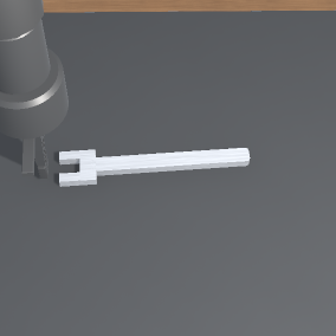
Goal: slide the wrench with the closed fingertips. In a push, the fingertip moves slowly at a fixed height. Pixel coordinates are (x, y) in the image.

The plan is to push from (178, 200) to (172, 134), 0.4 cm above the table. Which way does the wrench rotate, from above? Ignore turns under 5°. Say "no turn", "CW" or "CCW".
CCW
